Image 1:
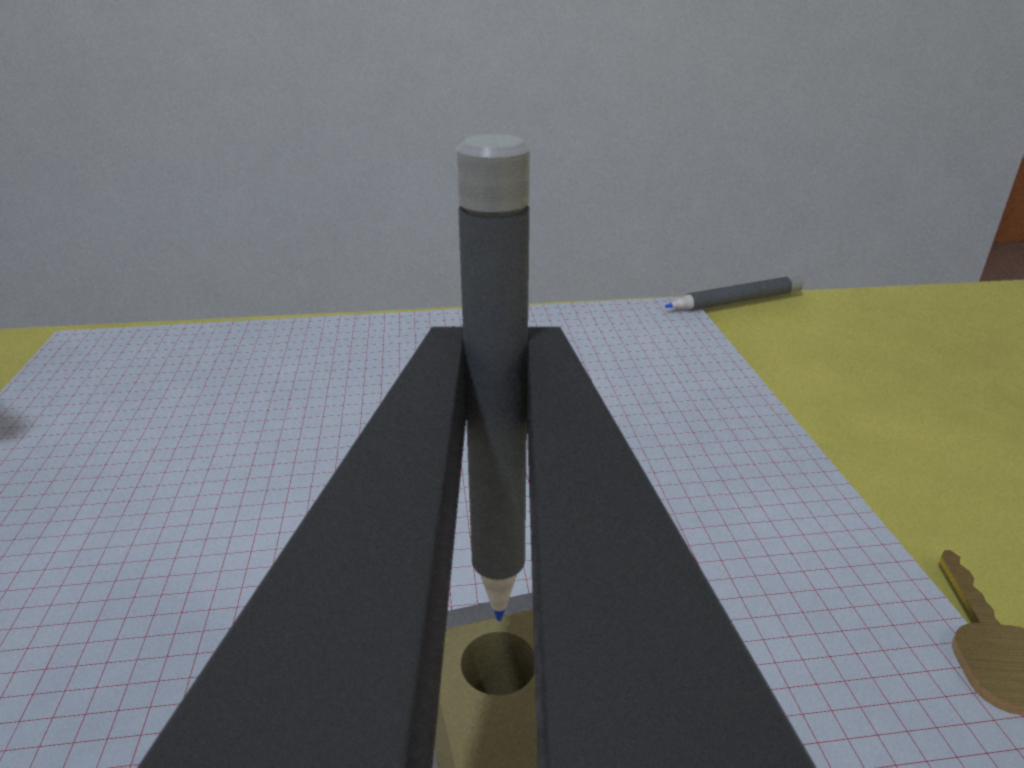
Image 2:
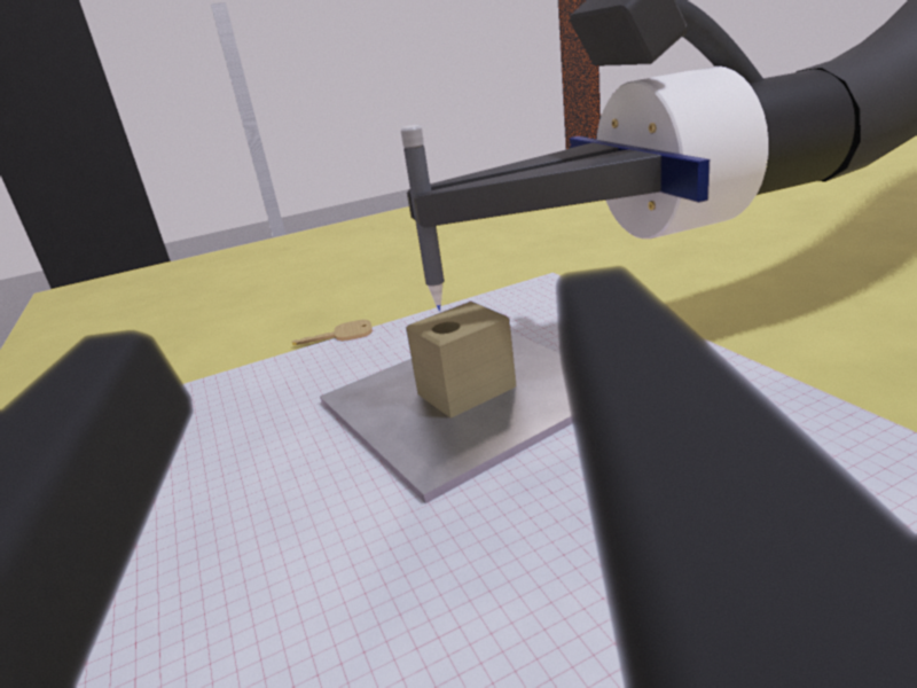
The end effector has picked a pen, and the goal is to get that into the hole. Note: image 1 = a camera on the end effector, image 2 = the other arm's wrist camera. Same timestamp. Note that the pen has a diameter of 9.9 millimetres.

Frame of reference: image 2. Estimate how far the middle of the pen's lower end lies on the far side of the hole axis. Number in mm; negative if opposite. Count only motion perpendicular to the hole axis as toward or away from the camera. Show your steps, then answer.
Image 2: bottom at (439, 311), hole at (446, 327)
Image 1: bottom at (499, 619), hole at (498, 662)
Let g be the gap along the axis, d the offset away from image 2's camera, and s the offset to the right in image 2
s ≈ -2.0 mm
In image 2 it looks 9.0 mm out along the axis: 0.91 g + 0.4 d = 9.0
In image 1 it looks 0.2 mm across the axis (right is positive): 0.97 d - 0.26 s = 0.2
Solving: g = 10.0 mm, d = -0.3 mm
Answer: -0.3
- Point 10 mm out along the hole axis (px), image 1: (498, 627)
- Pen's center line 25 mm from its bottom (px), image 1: (497, 521)
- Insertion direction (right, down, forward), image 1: [0.00, 0.86, 0.51]
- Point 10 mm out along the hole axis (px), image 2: (443, 310)
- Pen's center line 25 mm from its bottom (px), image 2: (432, 265)
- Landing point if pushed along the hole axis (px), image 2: (442, 328)
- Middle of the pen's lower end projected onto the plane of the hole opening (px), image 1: (499, 653)
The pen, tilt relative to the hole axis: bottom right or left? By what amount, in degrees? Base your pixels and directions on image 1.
0°
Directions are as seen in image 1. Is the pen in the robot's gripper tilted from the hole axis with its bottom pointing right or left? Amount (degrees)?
0°
